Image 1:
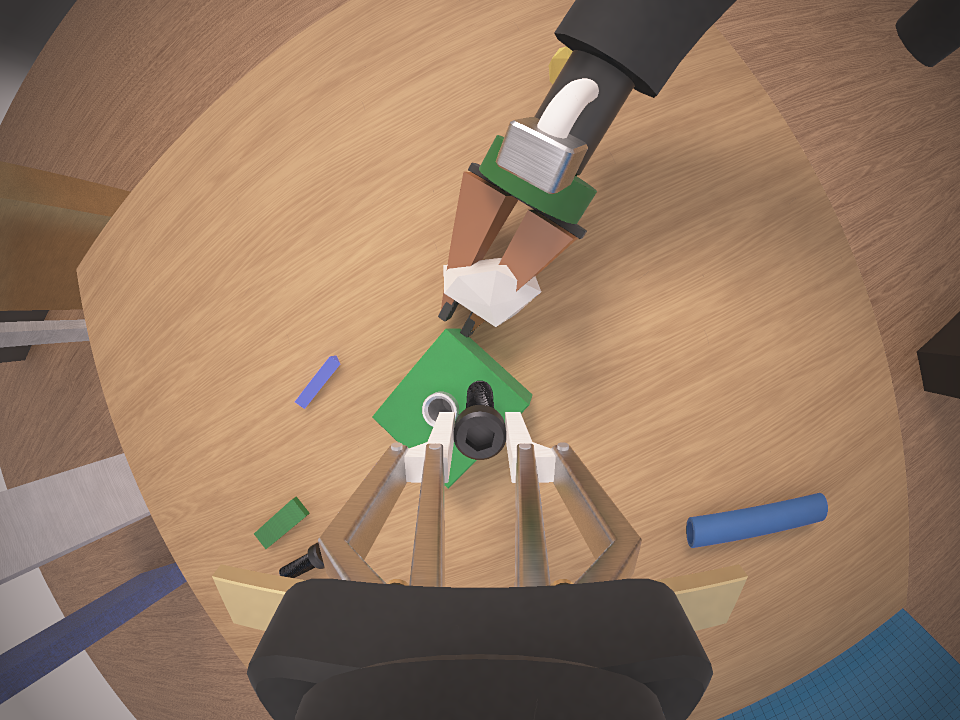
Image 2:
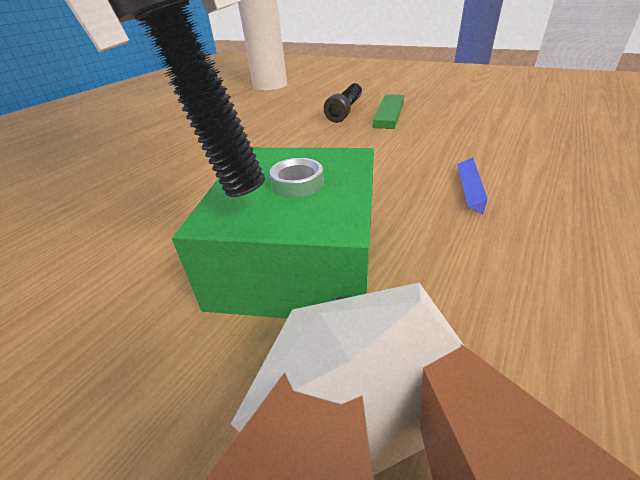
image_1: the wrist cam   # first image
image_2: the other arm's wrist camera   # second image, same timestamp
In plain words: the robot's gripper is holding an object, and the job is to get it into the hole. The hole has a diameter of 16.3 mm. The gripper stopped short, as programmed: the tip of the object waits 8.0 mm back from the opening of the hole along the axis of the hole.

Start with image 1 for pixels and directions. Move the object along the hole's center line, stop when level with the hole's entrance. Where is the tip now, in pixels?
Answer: (482,390)

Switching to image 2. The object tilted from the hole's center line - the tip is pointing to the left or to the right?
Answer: right

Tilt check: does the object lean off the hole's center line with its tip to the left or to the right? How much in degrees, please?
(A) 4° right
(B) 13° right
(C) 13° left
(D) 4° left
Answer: B

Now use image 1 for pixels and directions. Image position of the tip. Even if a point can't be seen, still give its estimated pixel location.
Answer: (479,392)

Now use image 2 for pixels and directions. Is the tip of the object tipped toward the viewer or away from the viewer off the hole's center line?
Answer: toward

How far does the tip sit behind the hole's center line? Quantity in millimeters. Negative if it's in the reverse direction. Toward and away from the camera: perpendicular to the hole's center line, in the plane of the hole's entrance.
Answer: -24

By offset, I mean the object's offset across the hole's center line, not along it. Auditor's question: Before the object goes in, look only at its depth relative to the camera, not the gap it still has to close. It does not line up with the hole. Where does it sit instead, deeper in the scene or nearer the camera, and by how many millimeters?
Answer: Nearer the camera, 24 mm

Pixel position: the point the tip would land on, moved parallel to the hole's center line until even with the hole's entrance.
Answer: (249,204)

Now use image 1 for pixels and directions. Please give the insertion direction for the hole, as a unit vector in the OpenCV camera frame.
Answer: [0.17, -0.08, 0.98]

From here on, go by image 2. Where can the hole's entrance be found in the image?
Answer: (295,169)

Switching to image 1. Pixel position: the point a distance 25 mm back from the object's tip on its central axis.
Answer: (479,406)

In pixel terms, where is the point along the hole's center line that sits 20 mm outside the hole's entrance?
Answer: (430,417)

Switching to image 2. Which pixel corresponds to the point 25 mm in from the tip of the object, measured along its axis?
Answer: (214,119)

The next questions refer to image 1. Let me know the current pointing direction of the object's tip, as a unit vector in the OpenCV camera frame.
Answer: [0.00, -0.24, 0.97]

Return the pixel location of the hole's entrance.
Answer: (438,411)

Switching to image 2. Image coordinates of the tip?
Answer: (245,186)

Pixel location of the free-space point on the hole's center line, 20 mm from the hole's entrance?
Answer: (290,123)
